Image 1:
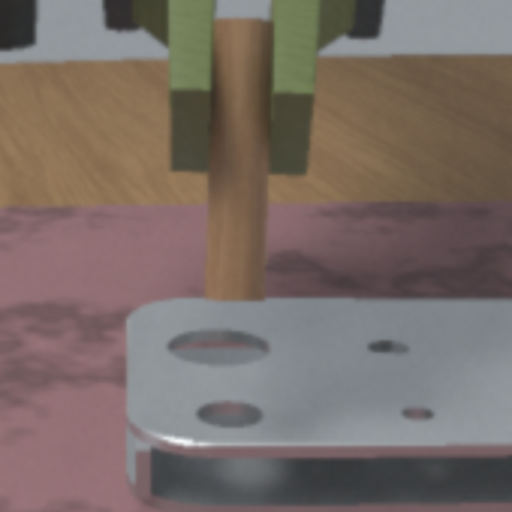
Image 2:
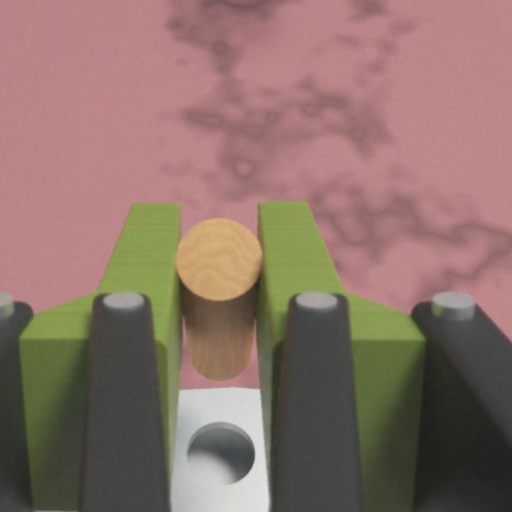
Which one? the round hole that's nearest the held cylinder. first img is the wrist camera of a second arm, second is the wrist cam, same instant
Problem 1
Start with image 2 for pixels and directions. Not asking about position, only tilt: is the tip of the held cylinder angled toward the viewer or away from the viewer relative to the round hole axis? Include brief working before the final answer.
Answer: Tip at (219,349)
50 mm back along its center line: (219,268)
If it were straight, that would be at (219,181)
The difference has a component of 79.0 px toward the viewer
At about 5.66 px/mm, that's 79.0 / 5.66 = 14.0 mm
Its upper end leans asin(14.0 / 50) = 16° that way, so its tip points away from the viewer
Answer: Away
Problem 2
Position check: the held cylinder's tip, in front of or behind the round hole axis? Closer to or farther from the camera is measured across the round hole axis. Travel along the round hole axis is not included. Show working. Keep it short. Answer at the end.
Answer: Image 2: tip at (219,349), round hole at (220,453)
Image 1: tip at (234,300), round hole at (229,414)
Let g be the gap along the axis, d the offset away from image 2's camera, and s the offset to the right in image 2
s ≈ -0.2 mm
In image 2 it looks 18.9 mm out along the axis: 0.4 g + 0.92 d = 18.9
In image 1 it looks 22.2 mm out along the axis: 0.92 g - 0.39 d = 22.2
Solving: g = 27.7 mm, d = 8.5 mm
Answer: Behind
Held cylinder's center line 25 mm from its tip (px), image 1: (238,171)
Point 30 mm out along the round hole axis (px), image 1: (234,275)
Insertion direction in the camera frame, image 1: [-0.05, 0.95, 0.30]
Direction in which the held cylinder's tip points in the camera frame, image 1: [-0.03, 1.00, 0.03]
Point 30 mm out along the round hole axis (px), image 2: (220,384)
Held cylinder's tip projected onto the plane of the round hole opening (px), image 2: (219,415)
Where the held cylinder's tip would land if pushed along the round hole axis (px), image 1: (230,430)
